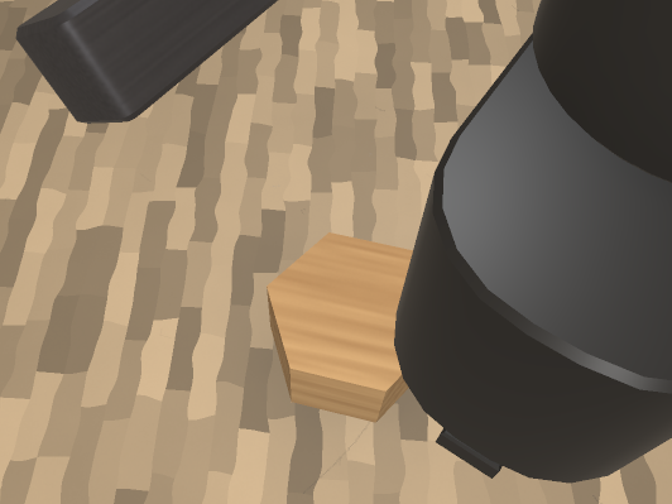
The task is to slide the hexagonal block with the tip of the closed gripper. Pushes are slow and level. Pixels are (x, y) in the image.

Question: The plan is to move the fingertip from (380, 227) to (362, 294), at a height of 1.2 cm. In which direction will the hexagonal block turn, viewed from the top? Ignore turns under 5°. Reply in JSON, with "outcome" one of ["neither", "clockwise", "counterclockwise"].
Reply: {"outcome": "neither"}
